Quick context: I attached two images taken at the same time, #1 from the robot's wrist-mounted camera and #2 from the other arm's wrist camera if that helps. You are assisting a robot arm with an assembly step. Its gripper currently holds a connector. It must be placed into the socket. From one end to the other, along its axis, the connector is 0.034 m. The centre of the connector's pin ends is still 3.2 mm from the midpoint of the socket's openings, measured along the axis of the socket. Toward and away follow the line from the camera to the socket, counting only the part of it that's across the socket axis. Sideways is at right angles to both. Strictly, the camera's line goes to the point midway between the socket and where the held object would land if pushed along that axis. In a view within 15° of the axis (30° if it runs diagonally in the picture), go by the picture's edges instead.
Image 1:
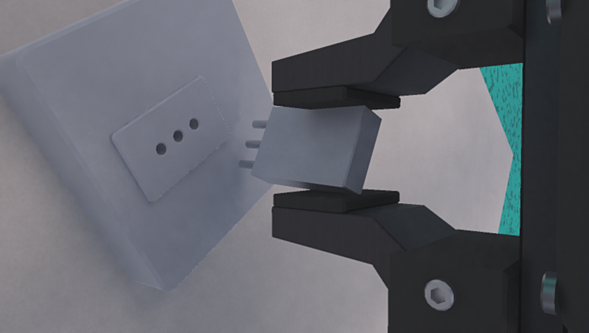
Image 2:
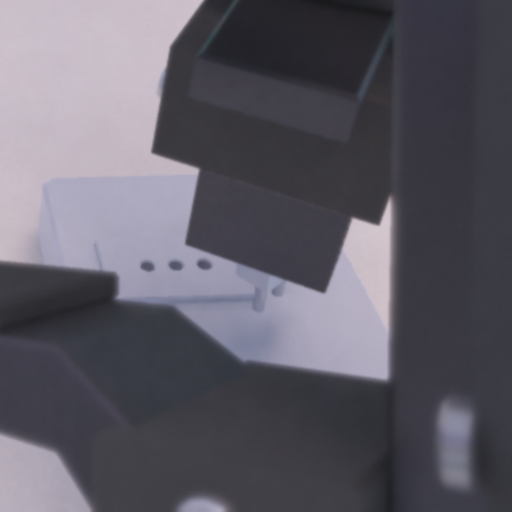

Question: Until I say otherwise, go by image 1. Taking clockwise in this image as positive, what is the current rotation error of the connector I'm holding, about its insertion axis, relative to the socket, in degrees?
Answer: -35.9°
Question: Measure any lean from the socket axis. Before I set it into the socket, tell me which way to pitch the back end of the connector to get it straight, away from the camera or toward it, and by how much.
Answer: Away from the camera by 5.4°
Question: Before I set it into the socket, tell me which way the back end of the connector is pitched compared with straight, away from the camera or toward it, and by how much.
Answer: Toward the camera by 5.4°
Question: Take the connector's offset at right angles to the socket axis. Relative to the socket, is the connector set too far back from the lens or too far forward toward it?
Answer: Too far back from the lens, 17.7 mm.
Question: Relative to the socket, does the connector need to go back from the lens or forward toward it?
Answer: Forward toward the lens, 17.7 mm.
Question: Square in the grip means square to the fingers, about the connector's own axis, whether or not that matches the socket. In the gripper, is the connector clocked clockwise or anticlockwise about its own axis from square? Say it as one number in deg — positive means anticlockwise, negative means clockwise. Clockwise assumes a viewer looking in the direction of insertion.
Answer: -21.5
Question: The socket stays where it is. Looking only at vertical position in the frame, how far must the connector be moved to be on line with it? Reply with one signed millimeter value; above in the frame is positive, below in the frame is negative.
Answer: +2.0 mm
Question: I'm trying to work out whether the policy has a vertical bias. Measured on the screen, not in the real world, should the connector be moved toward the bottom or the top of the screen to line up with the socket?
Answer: Top
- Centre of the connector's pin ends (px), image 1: (248, 143)
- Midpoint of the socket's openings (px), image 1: (179, 136)
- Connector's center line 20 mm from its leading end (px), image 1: (310, 148)
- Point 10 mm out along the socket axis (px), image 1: (210, 135)
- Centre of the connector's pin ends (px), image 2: (277, 292)
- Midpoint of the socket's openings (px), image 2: (176, 264)
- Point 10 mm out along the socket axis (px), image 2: (185, 222)
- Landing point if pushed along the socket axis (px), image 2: (273, 305)
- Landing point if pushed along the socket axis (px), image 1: (239, 143)
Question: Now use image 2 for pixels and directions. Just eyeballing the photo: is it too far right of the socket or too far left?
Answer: It's too far right.
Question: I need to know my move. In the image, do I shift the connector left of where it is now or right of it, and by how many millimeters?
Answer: Left of it, 17.4 mm
